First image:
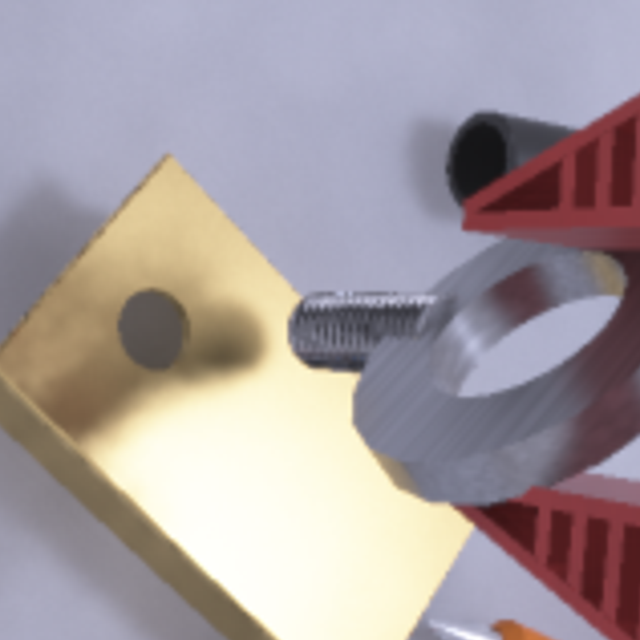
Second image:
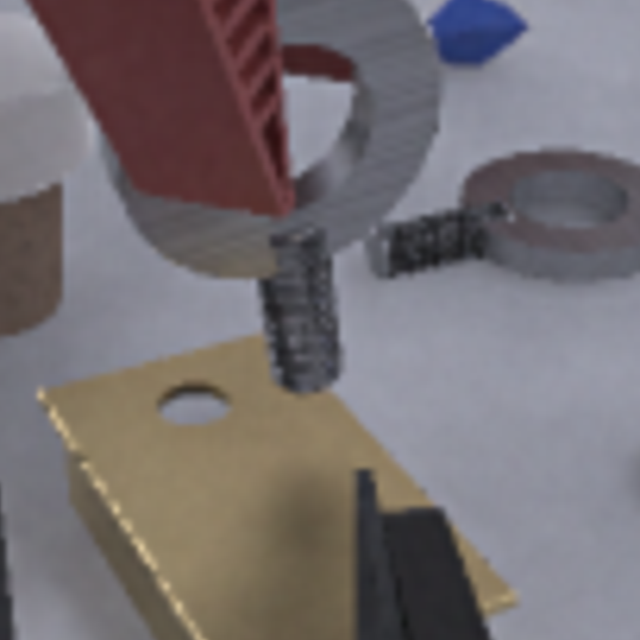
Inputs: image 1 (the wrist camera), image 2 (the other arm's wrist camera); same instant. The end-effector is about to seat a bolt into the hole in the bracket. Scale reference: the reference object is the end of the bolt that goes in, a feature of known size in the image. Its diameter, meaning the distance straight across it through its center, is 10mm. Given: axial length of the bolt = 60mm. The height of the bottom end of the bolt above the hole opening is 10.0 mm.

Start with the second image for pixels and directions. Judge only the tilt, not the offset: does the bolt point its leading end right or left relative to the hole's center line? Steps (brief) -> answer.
Leading end at [306, 371]
20 mm back along its center line: [292, 253]
If it were straight, that would be at [305, 237]
The difference has a component of 14.4 px left
At about 7.95 px/mm, that's 14.4 / 7.95 = 1.8 mm
Its rear end leans asin(1.8 / 20) = 5° that way, so its leading end points right
Answer: right

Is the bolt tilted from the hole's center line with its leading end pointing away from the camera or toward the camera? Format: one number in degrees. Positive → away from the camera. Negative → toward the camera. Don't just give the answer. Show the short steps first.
Leading end at [306, 371]
20 mm back along its center line: [292, 253]
If it were straight, that would be at [305, 237]
The difference has a component of 12.7 px toward the camera
At about 3.91 px/mm, that's 12.7 / 3.91 = 3.2 mm
Its rear end leans asin(3.2 / 20) = 9° that way, so its leading end points away from the camera
Answer: 9

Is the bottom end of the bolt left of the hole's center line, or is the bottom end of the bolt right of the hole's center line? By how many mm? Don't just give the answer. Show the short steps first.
Leading end at [306, 371], hole at [193, 403]
Gap along the axis ≈ 10.0 mm
Pushed straight in, it lands at [307, 433]
Its miss has a component of 112.1 px right
Scale that way ≈ 7.22 px/mm
Offset = 112.1 / 7.22 = 15.5 mm
Answer: right, 15.5 mm

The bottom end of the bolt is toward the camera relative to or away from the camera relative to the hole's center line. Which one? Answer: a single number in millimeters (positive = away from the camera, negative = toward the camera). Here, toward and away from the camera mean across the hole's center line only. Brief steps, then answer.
The second image: leading end at [306, 371], hole at [193, 403]
The first image: leading end at [318, 330], hole at [155, 329]
Let g be the gap along the axis, d the offset away from the second image's camera, and s the offset to the right in the second image
s ≈ 15.5 mm
In the second image it looks 3.4 mm out along the axis: 0.83 g + 0.56 d - 0.02 s = 3.4
In the first image it looks 6.4 mm across the axis (down is positive): -0.99 d - 0.1 s = 6.4
Solving: g = 9.9 mm, d = -8.0 mm
Answer: -8.0
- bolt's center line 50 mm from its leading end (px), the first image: [611, 348]
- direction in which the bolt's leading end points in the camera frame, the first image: [-0.58, -0.10, 0.81]
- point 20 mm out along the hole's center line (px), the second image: [186, 278]
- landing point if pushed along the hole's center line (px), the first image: [273, 342]

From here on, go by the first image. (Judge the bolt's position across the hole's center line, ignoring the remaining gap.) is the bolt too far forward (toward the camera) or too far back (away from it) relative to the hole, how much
too far back, 16.5 mm

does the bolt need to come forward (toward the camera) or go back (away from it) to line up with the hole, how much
forward, 16.5 mm
